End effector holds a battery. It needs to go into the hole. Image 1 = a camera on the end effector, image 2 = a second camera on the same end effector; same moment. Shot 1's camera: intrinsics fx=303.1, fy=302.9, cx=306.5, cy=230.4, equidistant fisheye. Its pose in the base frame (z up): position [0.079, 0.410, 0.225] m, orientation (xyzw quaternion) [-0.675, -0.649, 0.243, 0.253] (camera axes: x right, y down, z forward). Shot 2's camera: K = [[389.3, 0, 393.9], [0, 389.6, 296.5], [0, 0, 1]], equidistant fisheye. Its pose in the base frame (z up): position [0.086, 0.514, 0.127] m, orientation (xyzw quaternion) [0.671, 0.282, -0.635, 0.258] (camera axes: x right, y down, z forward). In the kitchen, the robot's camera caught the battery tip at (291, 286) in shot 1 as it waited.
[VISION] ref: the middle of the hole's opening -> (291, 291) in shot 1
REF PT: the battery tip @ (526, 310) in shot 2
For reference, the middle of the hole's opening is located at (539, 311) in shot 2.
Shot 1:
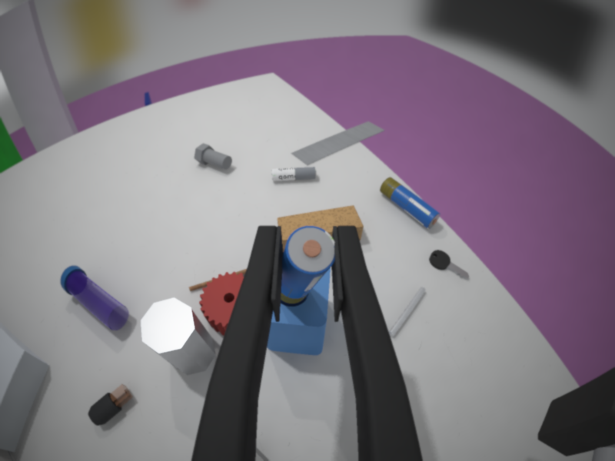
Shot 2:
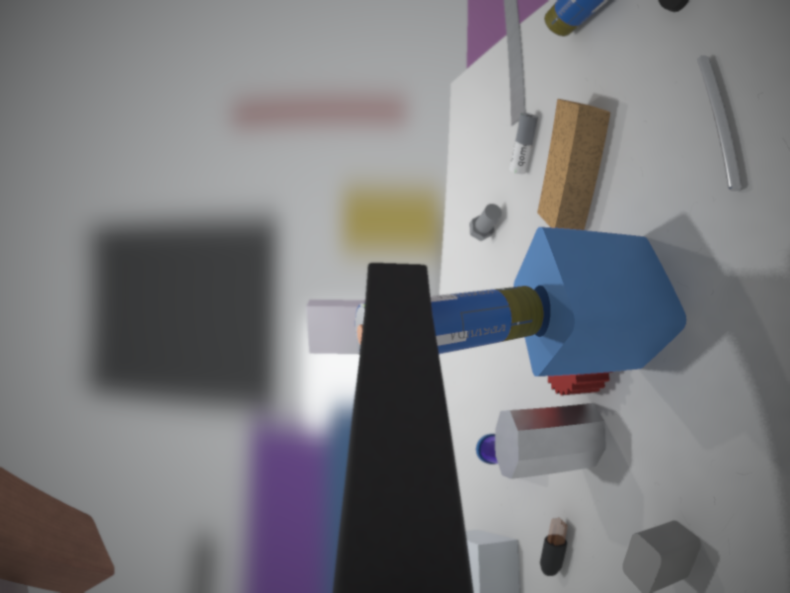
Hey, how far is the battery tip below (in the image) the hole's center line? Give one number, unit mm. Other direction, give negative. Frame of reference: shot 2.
0.0

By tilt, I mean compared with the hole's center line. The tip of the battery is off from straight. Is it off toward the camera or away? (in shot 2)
away

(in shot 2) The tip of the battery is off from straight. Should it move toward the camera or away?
toward

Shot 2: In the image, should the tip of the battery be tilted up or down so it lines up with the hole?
down

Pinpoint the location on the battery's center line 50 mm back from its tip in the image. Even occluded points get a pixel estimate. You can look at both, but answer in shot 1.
(304, 263)

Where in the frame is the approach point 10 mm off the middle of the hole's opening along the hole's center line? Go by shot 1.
(291, 283)

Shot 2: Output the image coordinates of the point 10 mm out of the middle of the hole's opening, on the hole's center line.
(517, 311)

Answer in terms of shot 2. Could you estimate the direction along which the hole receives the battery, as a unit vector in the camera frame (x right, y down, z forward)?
[1.00, 0.01, 0.06]

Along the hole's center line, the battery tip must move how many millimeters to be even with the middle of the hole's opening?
5.9 mm

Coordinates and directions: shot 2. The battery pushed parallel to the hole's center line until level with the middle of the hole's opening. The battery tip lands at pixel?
(539, 310)

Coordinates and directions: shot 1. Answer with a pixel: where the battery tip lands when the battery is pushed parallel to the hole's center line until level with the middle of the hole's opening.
(291, 291)

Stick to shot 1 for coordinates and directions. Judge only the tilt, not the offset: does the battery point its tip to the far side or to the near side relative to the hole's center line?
Far side

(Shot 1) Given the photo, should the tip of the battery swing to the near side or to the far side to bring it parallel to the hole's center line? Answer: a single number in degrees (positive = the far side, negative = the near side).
-18.6
